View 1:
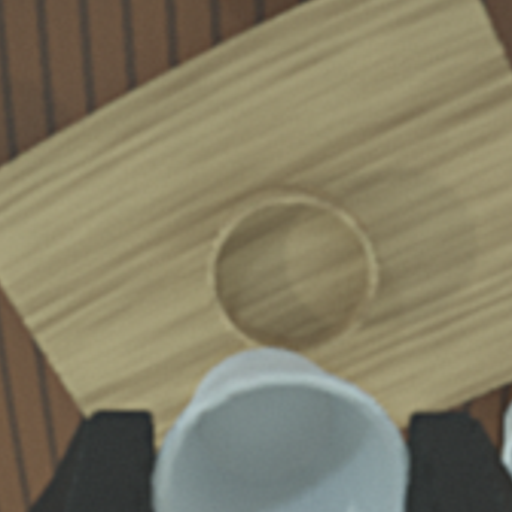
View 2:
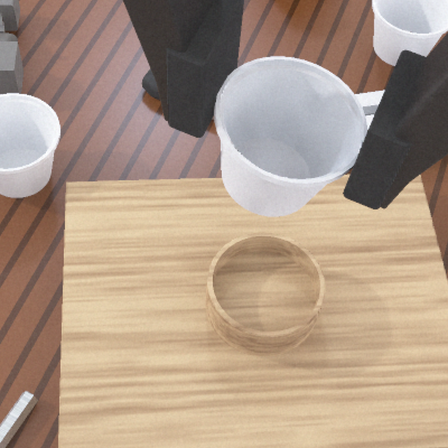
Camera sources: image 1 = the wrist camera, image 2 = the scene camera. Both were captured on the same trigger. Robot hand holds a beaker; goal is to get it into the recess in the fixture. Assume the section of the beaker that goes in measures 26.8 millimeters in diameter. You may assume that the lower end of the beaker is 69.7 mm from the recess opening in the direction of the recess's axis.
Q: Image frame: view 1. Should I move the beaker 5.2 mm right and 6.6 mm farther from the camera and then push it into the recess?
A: No. That move goes the wrong way. Tilt the beaker's rear end 7° left, pivoting on its leading end. Move the beaker 5.2 mm right and 6.6 mm closer to the camera. Then push it straight in.
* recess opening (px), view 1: (292, 278)
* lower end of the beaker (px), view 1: (264, 418)
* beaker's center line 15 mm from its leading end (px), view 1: (273, 456)
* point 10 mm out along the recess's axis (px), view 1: (292, 289)
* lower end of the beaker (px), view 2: (267, 175)
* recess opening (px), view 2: (266, 282)
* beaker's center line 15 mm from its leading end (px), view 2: (280, 145)
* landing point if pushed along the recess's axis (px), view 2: (246, 291)
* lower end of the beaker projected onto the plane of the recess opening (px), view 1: (271, 302)
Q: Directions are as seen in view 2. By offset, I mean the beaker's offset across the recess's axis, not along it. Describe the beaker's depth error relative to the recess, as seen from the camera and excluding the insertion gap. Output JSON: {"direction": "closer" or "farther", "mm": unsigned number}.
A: {"direction": "closer", "mm": 5.4}
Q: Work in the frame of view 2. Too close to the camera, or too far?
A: Too close.
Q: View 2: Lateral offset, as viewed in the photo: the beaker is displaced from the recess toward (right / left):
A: Left
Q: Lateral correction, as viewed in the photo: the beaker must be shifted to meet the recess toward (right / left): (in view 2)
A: Right
